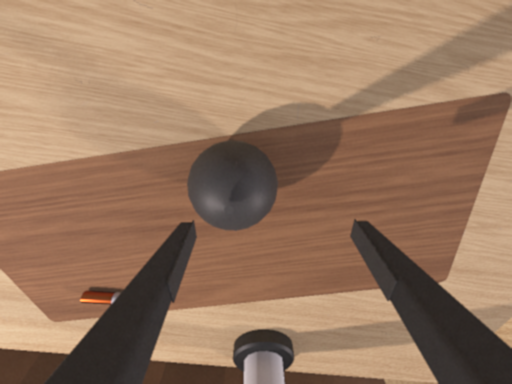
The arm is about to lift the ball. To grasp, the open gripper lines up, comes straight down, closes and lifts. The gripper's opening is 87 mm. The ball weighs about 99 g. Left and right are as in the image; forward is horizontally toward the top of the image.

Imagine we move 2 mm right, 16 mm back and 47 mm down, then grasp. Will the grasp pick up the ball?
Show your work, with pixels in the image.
Open fingertips: (214, 208) and (326, 207)
Their height above the table: 41 mm
Way in: a finger hits the ball at (208, 217).
Answer: No.

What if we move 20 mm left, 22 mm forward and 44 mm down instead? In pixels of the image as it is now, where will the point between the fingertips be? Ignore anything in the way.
(241, 162)

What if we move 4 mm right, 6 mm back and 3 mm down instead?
(279, 233)
